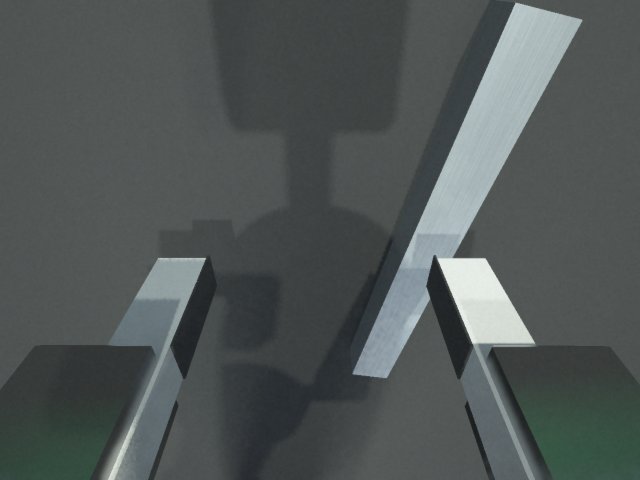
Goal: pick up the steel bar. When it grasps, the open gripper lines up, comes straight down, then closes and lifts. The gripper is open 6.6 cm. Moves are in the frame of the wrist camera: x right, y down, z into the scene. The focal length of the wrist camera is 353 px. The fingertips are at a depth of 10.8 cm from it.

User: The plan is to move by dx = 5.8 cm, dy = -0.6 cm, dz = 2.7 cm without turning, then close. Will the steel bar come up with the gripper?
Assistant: Yes.
